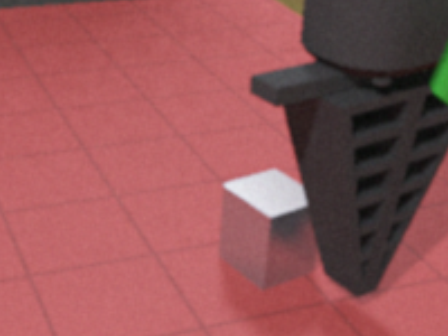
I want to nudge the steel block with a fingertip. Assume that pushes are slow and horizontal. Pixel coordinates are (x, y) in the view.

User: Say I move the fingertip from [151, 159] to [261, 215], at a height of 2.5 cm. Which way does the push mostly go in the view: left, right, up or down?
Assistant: right

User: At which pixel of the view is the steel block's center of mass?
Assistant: [269, 228]

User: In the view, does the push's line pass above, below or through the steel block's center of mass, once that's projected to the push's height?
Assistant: Below it

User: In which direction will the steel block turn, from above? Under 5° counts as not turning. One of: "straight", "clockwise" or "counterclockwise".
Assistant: counterclockwise
